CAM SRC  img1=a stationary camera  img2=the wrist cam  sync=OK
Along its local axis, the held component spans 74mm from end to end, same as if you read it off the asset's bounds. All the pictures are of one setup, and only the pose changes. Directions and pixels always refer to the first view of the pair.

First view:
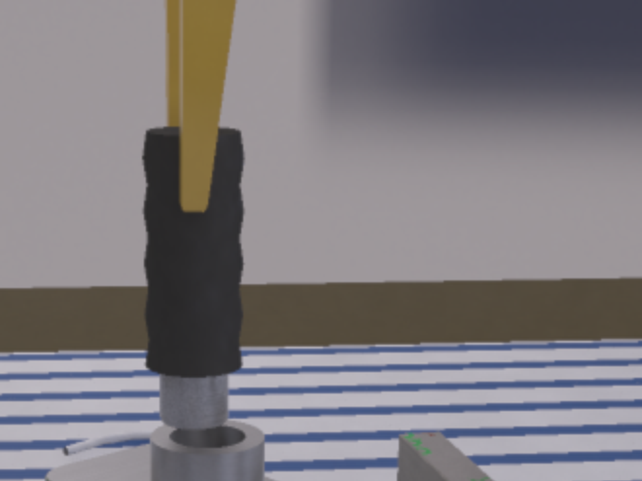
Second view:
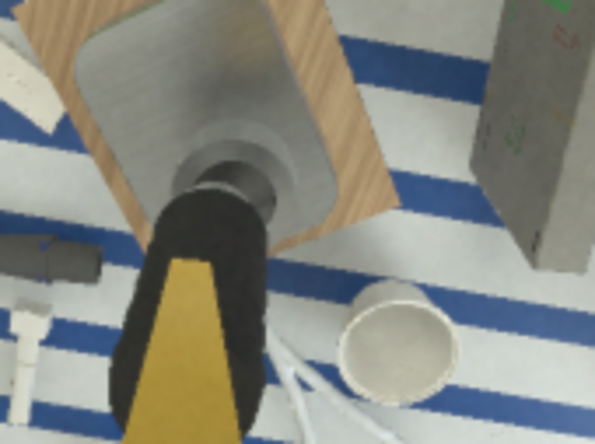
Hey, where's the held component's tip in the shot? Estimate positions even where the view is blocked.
(194, 419)
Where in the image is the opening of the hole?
(207, 435)
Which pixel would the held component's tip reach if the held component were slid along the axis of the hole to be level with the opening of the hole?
(194, 439)
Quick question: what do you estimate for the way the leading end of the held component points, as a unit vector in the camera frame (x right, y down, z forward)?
[-0.01, 0.95, 0.31]

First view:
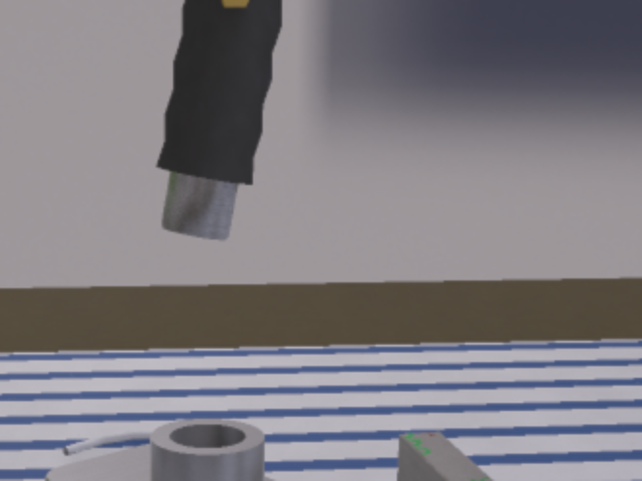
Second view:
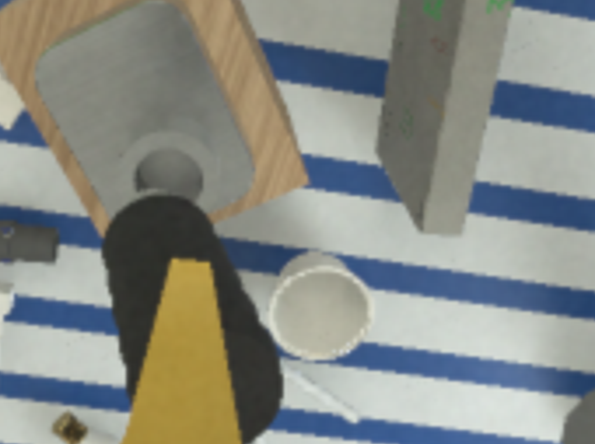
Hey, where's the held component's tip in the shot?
(194, 233)
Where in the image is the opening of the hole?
(207, 435)
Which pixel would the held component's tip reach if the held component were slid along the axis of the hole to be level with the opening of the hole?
(194, 426)
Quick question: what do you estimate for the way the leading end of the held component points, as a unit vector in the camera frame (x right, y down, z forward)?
[-0.18, 0.96, 0.23]

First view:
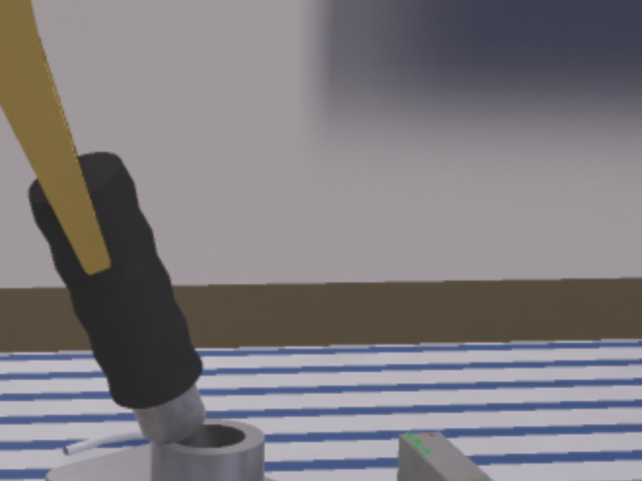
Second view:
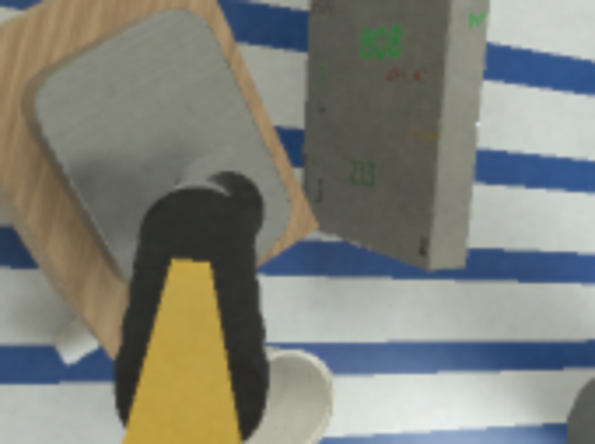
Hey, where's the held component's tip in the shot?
(174, 423)
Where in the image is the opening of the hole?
(207, 435)
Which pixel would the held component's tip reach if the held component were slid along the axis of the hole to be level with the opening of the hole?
(174, 436)
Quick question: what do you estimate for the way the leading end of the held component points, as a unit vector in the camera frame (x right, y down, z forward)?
[0.29, 0.77, 0.57]

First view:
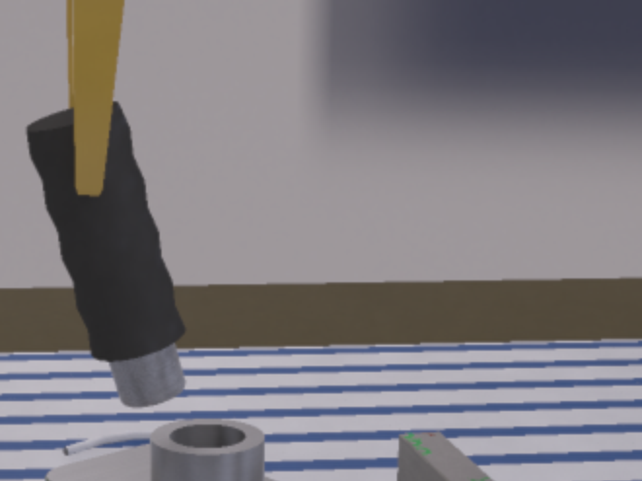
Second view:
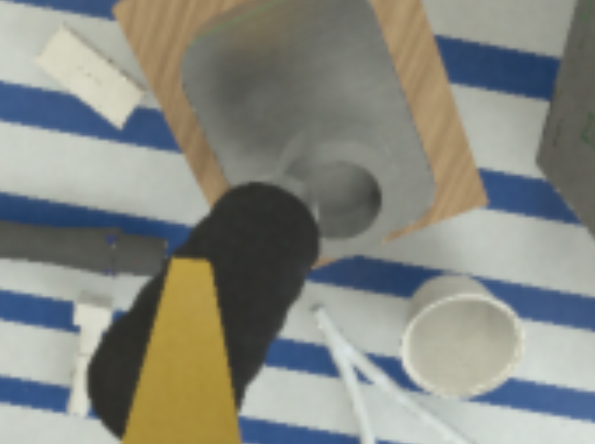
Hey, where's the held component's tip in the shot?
(153, 393)
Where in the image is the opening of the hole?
(207, 435)
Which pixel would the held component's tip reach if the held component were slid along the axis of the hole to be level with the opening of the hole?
(154, 437)
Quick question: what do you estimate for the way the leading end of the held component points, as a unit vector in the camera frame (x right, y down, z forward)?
[0.24, 0.89, 0.40]

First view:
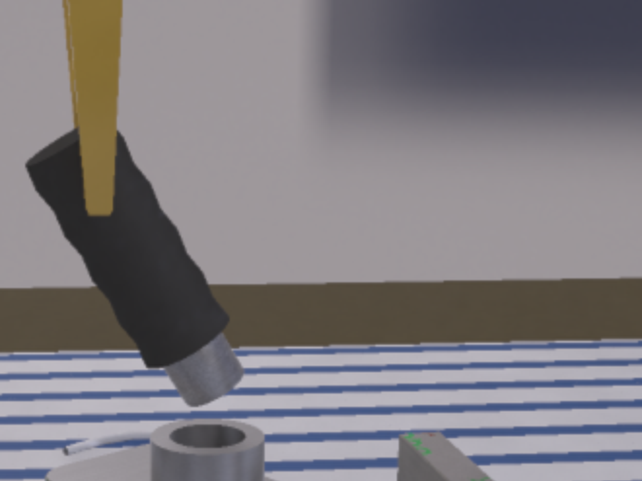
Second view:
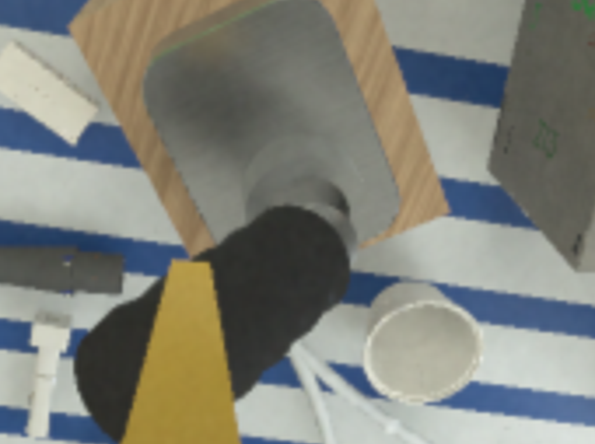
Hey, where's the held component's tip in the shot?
(215, 387)
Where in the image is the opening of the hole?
(207, 435)
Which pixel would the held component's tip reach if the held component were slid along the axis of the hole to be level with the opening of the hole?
(215, 435)
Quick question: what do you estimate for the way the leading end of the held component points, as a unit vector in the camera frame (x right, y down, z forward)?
[0.49, 0.80, 0.35]

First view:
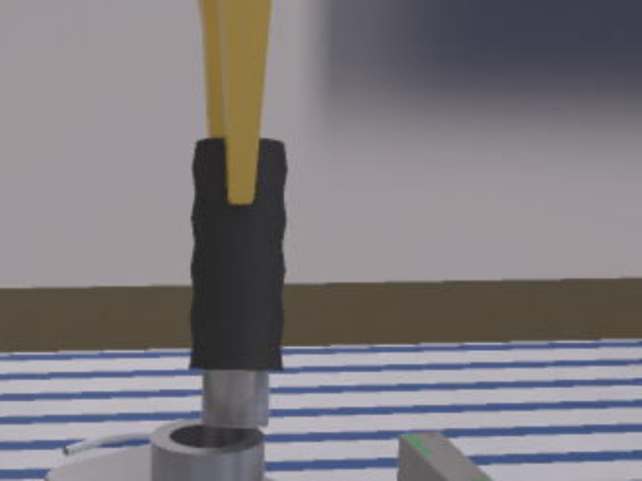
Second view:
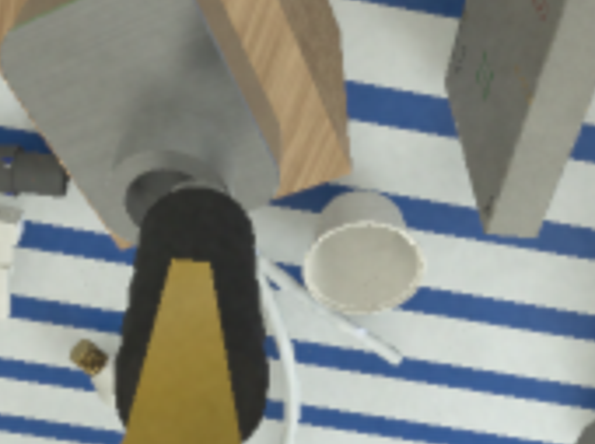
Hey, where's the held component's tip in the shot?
(235, 426)
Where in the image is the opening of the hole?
(207, 435)
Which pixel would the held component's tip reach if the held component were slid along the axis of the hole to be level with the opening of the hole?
(235, 434)
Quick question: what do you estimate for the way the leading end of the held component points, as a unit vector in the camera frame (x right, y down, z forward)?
[-0.02, 1.00, 0.06]
